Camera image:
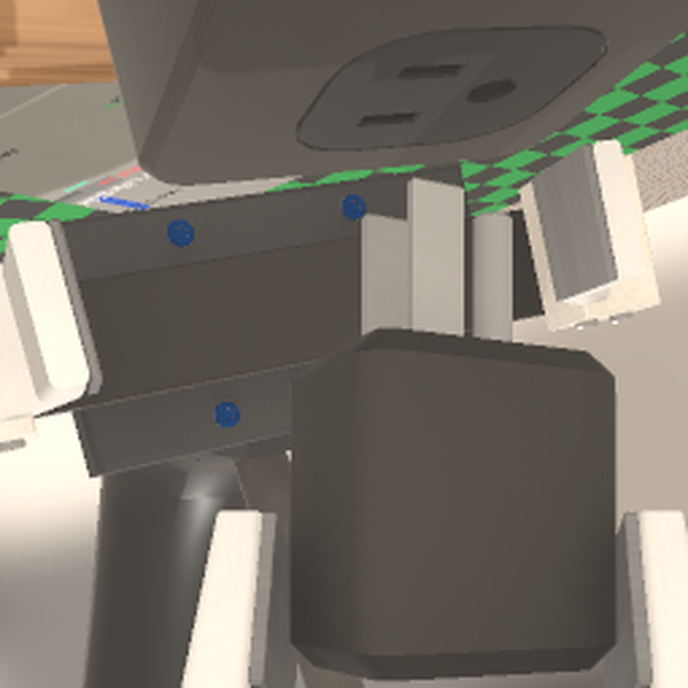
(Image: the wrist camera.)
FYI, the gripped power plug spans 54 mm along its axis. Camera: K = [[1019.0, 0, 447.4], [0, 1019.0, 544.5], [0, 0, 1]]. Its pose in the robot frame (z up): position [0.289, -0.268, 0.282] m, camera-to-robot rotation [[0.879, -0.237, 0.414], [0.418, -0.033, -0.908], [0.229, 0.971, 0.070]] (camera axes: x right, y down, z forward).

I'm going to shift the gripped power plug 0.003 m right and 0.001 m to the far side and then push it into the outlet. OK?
Not yet. Swing the gripped power plug's tail end 13 degrees right and 7 degrees to the far side, pivoting on its tip. Twist it 3 degrees counterclockwise, as seen from its tail end. Then make that move, and guide it straight in.
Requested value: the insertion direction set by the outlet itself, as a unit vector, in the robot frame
[0.00, 0.00, -1.00]
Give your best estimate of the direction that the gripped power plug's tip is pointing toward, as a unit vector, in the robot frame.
[0.25, 0.01, -0.97]
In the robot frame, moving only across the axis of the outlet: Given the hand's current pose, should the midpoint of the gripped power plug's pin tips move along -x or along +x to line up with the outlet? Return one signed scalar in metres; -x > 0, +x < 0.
-0.003
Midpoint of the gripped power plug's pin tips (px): (449, 208)
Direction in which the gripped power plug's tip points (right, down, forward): [0.00, -1.00, 0.03]
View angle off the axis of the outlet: 71 degrees
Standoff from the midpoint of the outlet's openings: 0.013 m
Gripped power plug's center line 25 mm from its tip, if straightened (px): (497, 415)
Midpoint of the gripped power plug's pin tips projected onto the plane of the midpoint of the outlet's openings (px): (424, 96)
